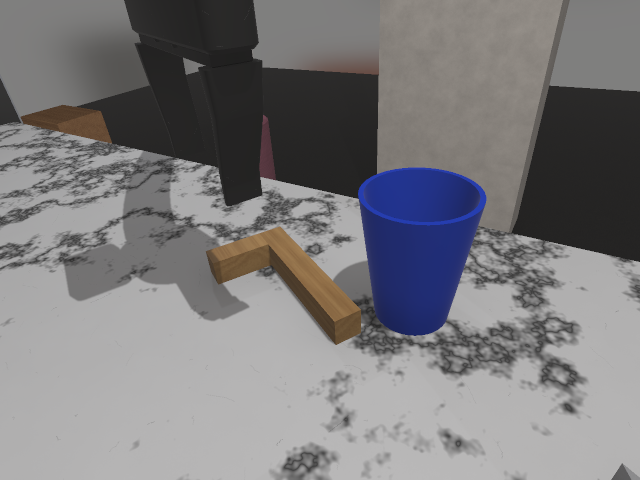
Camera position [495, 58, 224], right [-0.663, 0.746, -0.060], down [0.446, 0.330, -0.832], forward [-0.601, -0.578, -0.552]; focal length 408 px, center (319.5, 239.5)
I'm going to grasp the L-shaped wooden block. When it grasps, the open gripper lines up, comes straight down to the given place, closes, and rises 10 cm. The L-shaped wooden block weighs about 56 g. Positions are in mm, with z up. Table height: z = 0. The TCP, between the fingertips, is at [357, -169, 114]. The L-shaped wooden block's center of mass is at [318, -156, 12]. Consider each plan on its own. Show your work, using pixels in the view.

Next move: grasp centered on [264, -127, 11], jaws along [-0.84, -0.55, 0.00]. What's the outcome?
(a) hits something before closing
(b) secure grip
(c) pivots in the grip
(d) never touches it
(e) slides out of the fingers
Open fingertips: [345, 287] and [354, 227]
Their height above the table: 11 mm
Way in: a finger hits the cup at [358, 191].
Answer: a

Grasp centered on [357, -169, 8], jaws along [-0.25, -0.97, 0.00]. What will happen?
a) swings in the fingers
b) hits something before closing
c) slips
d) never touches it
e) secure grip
Open fingertips: [219, 266] and [266, 325]
Their height above the table: 8 mm
Way in: a finger hits the L-shaped wooden block at [207, 255].
Answer: b

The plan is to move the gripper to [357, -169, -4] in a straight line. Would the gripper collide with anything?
Path of the gripper's tip: [214, 173] to [242, 303]
Height above the table: 114 mm to -4 mm
After 91 mm, a finger hits the L-shaped wooden block at [207, 255].
Answer: Yes

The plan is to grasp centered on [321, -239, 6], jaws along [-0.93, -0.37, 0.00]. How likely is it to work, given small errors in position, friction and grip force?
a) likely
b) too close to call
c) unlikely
Open fingertips: [196, 273] and [246, 221]
Their height above the table: 6 mm
Way in: clear.
The fingers overlap it by 17 mm from their tips.
They only catch its edge, so the first finger pushes it aside.
Answer: c

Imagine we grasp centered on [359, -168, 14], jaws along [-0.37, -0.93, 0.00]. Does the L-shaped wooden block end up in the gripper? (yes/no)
Open fingertips: [222, 260] and [256, 325]
Their height above the table: 14 mm
Way in: a finger hits the L-shaped wooden block at [208, 255].
Answer: no

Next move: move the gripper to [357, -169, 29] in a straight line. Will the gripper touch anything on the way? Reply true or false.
Path of the gripper's tip: [214, 173] to [235, 272]
Height above the table: 114 mm to 29 mm
Nothing is in the way.
Answer: false
